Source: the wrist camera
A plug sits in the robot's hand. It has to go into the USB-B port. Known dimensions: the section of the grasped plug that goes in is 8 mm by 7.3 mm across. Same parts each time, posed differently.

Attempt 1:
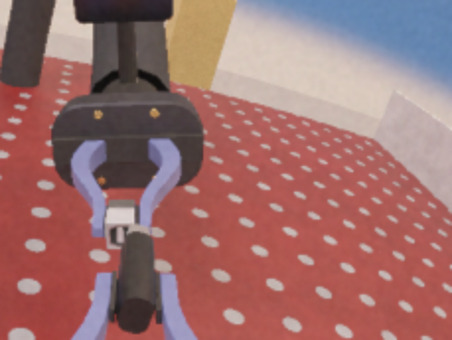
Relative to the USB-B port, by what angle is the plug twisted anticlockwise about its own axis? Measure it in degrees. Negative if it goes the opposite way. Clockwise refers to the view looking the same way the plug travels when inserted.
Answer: -18

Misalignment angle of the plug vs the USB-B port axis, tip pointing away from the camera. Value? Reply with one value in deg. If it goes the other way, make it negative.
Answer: 0

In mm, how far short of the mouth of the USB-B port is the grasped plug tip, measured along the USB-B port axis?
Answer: 5.6 mm

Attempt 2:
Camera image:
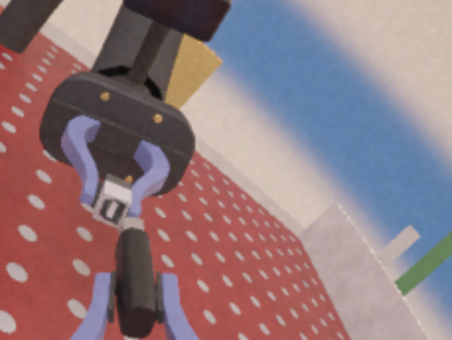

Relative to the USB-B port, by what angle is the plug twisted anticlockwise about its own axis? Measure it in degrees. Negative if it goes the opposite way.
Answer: +8

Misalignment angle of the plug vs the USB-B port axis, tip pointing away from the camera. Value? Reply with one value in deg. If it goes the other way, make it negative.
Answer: -9

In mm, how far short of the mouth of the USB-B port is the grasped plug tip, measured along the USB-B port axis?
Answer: 3.2 mm

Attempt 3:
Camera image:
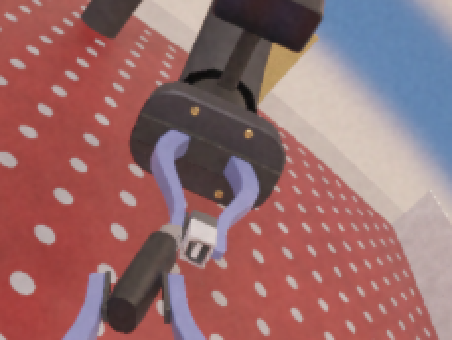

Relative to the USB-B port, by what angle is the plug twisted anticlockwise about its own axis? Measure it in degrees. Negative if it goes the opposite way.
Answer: +20

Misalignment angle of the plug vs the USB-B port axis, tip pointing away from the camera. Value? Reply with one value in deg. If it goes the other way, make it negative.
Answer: -2

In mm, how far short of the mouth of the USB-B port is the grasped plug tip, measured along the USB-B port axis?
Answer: 1.6 mm

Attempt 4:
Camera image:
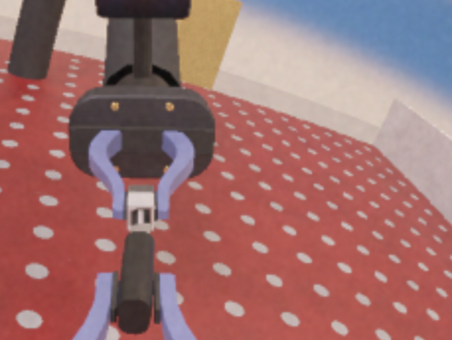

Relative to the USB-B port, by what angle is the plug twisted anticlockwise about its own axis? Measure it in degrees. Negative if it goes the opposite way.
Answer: 0

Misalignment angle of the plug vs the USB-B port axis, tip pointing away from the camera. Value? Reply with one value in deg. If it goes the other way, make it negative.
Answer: -1

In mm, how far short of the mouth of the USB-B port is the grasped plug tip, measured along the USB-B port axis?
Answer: 19.7 mm

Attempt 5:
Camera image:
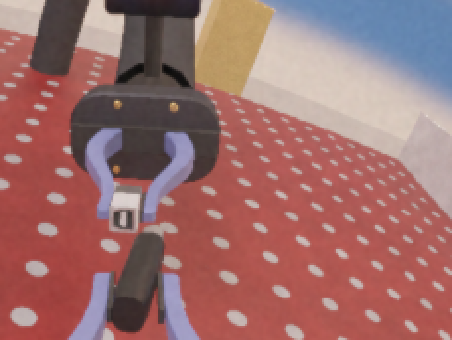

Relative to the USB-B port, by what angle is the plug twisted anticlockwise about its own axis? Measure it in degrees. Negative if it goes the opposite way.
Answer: +1

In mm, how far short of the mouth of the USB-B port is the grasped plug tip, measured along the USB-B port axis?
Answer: 11.3 mm

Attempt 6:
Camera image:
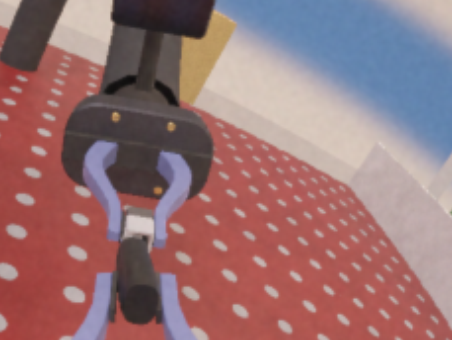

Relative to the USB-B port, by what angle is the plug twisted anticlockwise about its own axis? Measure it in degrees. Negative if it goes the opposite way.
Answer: -2

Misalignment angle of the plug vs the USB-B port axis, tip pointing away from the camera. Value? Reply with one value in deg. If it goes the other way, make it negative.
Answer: +9

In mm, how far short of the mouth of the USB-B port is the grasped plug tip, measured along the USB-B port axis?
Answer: 7.3 mm

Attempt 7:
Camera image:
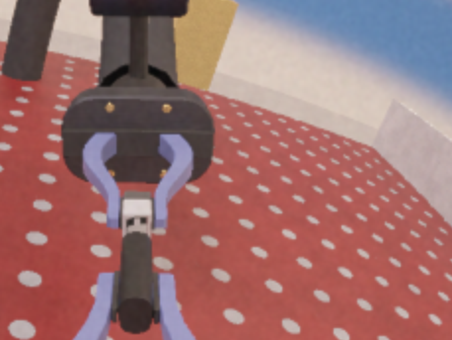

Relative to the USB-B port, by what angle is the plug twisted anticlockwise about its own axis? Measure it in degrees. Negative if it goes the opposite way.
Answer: 0

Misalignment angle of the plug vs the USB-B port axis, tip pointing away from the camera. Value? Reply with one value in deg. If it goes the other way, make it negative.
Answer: 0

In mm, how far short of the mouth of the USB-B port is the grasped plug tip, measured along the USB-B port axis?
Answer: 5.7 mm

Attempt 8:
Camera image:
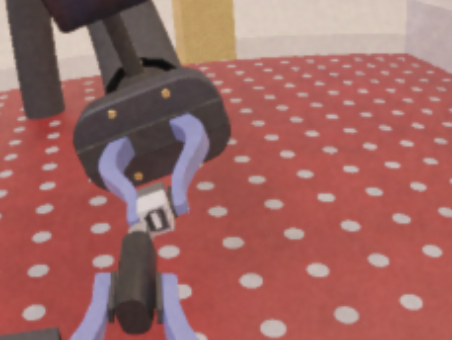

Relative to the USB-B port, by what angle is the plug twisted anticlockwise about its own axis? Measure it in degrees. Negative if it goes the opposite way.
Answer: -2

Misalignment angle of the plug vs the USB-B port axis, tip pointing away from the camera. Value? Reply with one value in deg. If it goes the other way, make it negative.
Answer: -2

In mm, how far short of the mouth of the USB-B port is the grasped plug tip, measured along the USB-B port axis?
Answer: 0.6 mm
